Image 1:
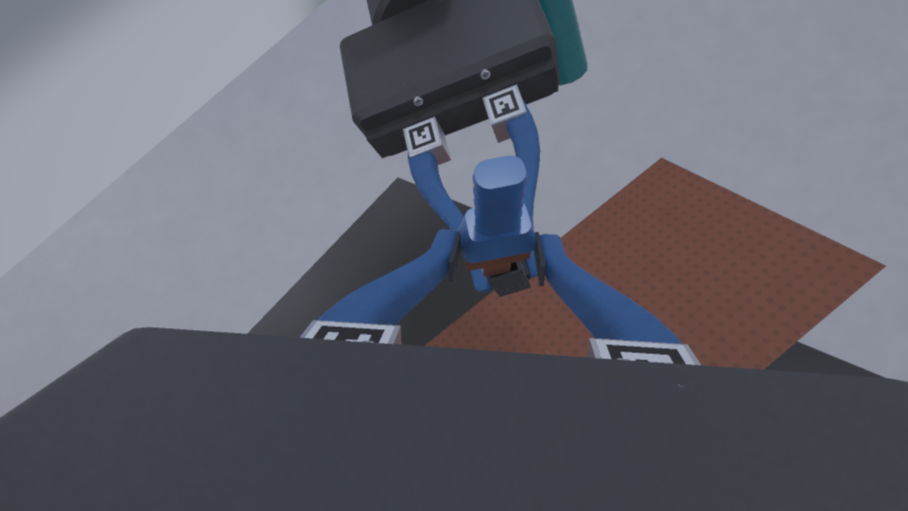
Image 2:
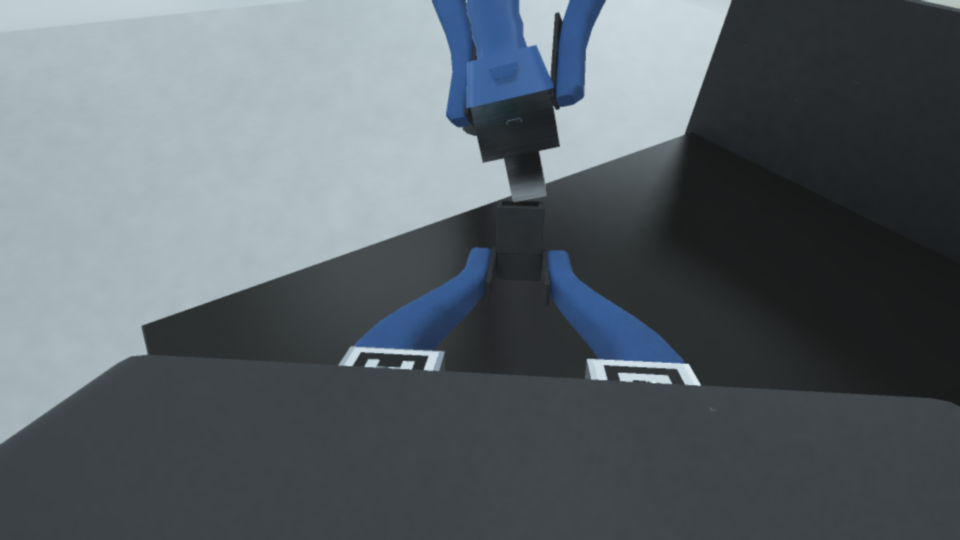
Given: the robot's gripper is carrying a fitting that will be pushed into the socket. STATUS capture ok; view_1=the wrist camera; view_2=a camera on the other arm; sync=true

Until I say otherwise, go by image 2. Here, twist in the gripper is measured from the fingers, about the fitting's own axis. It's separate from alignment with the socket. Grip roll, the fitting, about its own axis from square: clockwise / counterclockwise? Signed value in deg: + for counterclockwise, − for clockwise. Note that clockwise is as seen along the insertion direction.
15.3
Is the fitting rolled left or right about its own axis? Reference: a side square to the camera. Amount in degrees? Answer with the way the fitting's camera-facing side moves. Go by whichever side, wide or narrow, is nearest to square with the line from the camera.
left, 4.2°
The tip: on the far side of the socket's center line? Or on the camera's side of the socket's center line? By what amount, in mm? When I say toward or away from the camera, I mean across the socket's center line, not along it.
far side, 0.6 mm
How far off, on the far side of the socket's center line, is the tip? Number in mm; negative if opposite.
0.6
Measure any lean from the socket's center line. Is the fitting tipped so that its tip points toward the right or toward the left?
Its tip points toward the right.
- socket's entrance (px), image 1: x=502, y=267
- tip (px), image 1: x=495, y=270
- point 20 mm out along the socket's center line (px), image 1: x=491, y=250
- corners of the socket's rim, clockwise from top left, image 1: x=487, y=266, x=514, y=257, x=518, y=269, x=490, y=278
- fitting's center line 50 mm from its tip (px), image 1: x=498, y=205
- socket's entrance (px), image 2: x=520, y=203
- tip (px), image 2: x=530, y=197
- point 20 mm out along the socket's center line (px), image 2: x=523, y=136
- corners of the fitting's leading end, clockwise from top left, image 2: x=514, y=198, x=546, y=192, x=546, y=196, x=513, y=202
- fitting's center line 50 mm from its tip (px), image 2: x=495, y=18
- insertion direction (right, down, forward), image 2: [-0.01, 0.93, 0.38]
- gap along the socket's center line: 1.8 mm
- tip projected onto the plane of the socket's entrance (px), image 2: x=529, y=203
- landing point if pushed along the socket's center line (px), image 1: x=496, y=271
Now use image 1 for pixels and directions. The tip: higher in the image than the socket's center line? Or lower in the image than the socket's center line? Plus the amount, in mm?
lower, 1.2 mm
